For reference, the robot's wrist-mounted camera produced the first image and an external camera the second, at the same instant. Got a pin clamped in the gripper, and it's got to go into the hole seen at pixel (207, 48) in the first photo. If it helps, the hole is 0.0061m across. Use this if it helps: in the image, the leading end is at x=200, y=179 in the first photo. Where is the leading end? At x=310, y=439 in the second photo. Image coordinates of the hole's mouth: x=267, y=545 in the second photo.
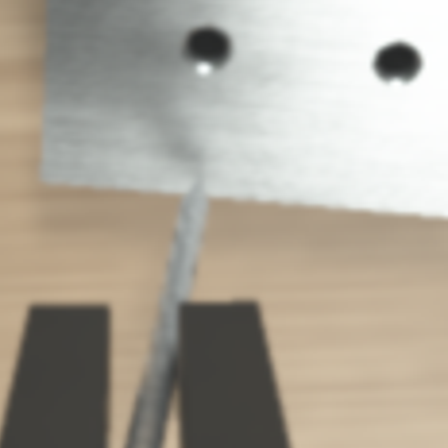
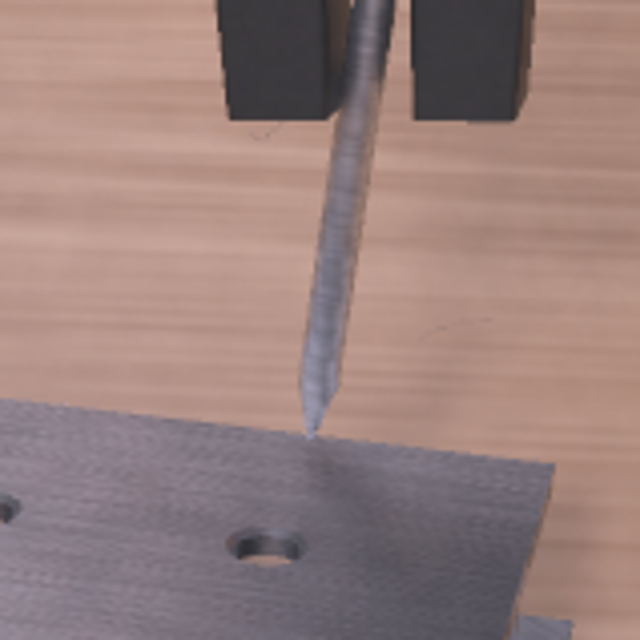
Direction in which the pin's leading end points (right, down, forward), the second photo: [-0.13, 0.90, 0.41]
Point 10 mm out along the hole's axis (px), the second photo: x=269, y=442
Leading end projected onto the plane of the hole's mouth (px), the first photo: x=200, y=174
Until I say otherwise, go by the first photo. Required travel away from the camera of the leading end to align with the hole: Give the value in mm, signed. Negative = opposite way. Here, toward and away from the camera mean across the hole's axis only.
-20.2
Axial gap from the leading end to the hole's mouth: 1.2 mm
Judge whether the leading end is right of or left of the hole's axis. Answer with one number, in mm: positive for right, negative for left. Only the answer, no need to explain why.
-0.4
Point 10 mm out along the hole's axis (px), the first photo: x=206, y=84
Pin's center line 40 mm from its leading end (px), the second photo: x=369, y=36
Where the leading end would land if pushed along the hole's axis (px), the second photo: x=309, y=450
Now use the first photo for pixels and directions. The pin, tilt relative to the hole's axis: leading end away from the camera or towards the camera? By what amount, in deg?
0°
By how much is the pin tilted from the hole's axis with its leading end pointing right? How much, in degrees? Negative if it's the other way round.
6
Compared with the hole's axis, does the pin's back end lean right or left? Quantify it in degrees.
Left, 6°
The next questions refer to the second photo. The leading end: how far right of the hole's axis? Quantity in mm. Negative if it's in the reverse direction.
3.6
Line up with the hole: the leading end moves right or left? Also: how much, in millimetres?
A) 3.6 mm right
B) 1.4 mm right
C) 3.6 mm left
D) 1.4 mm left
C
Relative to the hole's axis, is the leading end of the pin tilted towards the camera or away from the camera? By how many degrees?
Away, 1°
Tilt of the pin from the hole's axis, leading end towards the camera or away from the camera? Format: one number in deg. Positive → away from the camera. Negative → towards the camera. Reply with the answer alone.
1
